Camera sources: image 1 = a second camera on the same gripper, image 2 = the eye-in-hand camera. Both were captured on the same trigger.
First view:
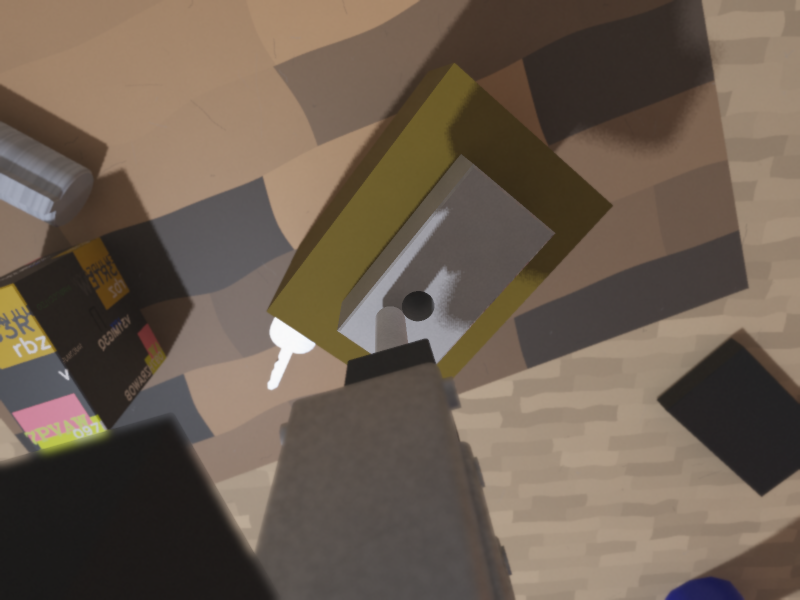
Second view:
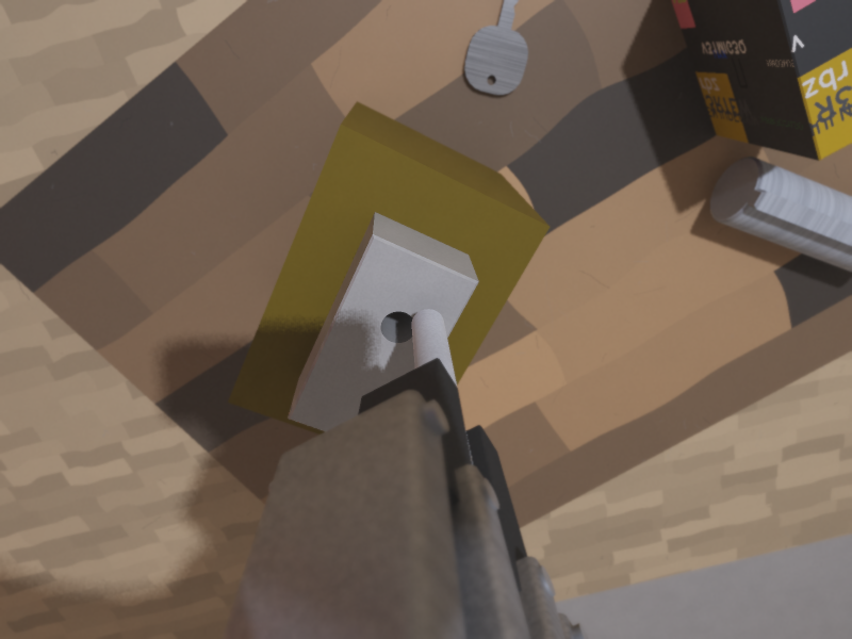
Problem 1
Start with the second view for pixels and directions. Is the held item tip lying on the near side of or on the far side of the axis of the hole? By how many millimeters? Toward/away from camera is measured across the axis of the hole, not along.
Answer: 3 mm to the near side
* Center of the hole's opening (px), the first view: [418, 306]
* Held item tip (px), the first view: [390, 320]
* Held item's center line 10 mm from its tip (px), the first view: [390, 334]
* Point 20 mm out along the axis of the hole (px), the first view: [423, 333]
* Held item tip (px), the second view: [427, 323]
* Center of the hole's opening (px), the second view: [398, 327]
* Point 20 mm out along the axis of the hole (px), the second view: [399, 360]
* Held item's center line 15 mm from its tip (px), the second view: [431, 348]
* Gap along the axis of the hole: 6 mm
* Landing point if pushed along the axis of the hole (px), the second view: [426, 315]
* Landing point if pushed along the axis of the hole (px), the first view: [389, 312]
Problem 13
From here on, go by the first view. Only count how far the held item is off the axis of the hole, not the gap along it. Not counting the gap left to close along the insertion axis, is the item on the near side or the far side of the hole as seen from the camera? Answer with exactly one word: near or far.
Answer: far
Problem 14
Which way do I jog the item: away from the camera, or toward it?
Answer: toward
